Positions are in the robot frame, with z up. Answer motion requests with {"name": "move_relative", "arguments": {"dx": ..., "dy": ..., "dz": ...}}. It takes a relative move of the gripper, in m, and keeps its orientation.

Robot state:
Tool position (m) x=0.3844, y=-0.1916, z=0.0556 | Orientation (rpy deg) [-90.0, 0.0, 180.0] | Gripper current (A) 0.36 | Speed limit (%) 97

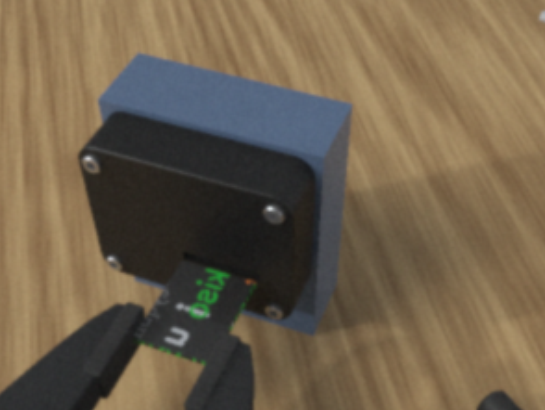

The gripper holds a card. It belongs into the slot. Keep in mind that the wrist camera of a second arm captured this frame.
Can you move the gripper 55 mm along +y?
{"name": "move_relative", "arguments": {"dx": 0.0000, "dy": 0.0550, "dz": 0.0000}}
